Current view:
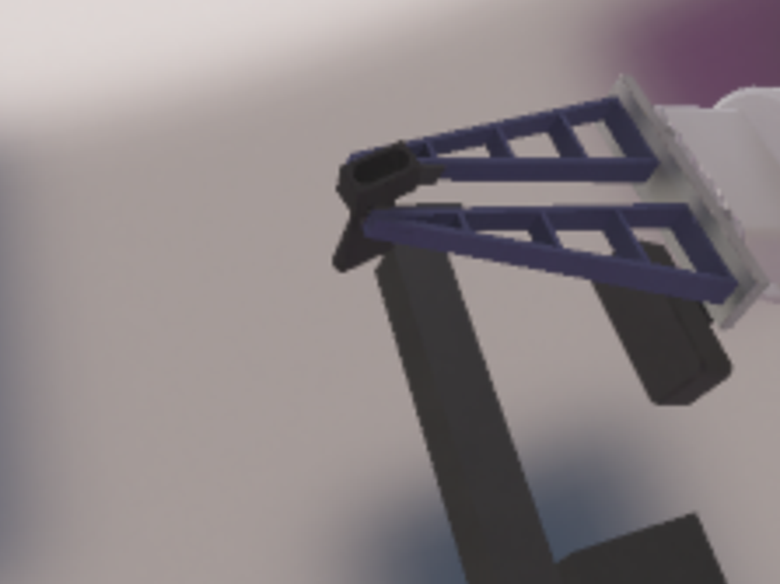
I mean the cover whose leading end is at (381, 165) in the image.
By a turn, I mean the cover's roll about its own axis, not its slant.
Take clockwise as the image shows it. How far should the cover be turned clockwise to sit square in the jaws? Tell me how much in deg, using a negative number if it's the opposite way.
13
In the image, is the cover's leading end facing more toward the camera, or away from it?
Toward
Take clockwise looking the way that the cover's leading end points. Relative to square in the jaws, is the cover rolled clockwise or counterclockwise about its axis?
Clockwise
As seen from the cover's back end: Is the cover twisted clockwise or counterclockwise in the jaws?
Clockwise
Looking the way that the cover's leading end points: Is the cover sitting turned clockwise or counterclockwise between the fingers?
Clockwise
